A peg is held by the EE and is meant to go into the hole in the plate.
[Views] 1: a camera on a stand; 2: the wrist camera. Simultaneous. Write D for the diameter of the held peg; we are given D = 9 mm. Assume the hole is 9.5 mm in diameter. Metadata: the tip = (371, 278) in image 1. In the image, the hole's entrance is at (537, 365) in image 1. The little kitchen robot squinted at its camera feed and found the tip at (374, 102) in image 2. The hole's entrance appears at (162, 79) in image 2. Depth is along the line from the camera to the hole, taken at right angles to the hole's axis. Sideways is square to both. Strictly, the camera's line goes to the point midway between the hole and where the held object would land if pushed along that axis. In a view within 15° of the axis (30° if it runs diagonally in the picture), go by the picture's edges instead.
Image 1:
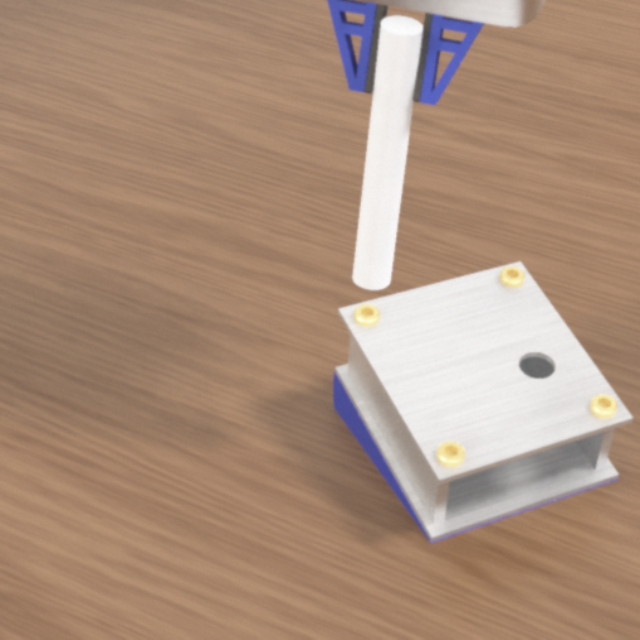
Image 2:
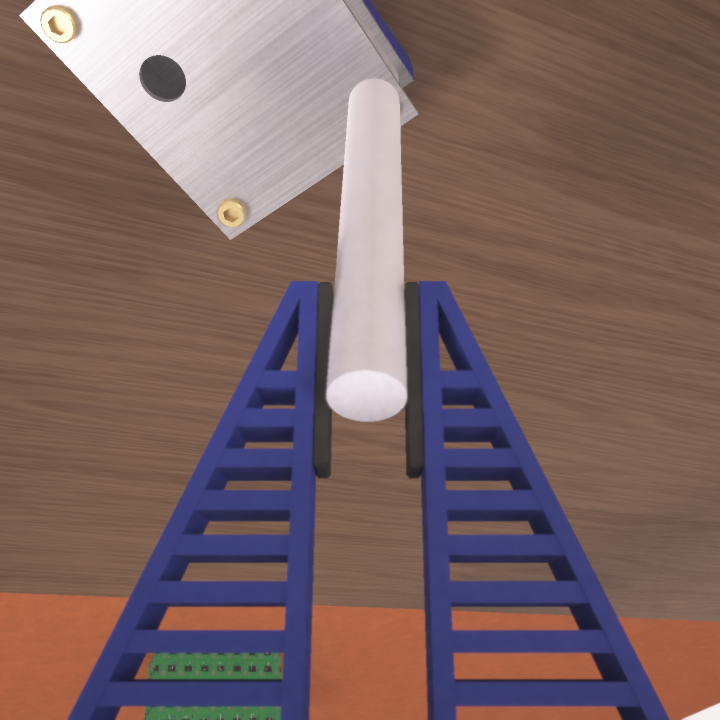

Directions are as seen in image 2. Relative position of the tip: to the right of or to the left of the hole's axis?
right

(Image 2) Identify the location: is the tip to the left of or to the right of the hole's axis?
right

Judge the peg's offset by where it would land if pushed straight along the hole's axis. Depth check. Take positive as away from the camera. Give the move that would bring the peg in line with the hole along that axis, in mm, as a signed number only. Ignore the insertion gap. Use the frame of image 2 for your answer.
+20.4

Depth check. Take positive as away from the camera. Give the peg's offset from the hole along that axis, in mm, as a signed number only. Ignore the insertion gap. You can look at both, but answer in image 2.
-20.4

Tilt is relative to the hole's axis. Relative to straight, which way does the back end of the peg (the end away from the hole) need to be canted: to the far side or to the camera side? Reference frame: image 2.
Camera side

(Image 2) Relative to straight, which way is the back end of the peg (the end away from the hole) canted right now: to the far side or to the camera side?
Far side

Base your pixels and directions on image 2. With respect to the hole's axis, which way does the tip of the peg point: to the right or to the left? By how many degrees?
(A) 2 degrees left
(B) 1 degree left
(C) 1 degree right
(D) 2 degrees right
A

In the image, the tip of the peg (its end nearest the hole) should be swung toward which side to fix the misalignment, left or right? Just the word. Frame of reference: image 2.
right
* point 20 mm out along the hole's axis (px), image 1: (547, 308)
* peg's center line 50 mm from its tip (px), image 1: (393, 95)
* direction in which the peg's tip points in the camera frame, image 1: [-0.16, 0.81, 0.57]
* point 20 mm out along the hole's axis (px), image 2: (137, 115)
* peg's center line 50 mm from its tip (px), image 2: (369, 293)
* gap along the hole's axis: 2.21 cm
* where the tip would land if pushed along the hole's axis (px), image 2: (373, 64)
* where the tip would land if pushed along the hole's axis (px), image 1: (366, 343)
